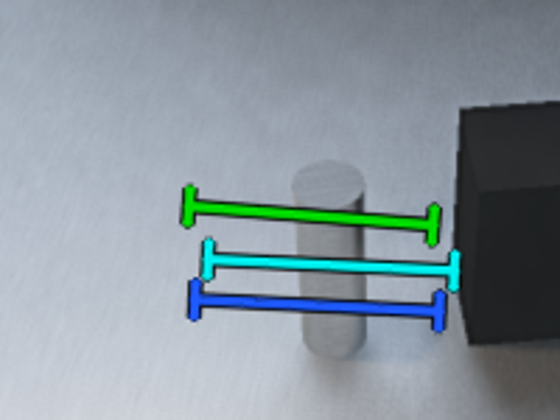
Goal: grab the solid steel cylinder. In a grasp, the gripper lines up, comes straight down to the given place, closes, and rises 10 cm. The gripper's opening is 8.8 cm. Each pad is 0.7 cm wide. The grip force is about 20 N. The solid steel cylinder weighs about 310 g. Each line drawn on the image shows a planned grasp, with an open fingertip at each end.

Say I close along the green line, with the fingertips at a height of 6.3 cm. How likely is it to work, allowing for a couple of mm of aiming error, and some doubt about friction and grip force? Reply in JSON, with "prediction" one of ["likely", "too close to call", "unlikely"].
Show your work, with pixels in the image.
Open fingertips: (188, 206) and (433, 225)
Way in: clear.
The fingers overlap it by 1.5 cm from their tips.
Width at the pads: 2.6 cm
Once gripped, the pads press on it head-on.
Weight: about 310 g
Center of mass: (331, 263), 0.1 cm horizontally from the middle of where it's gripped
The pads can hold that.
Answer: {"prediction": "likely"}
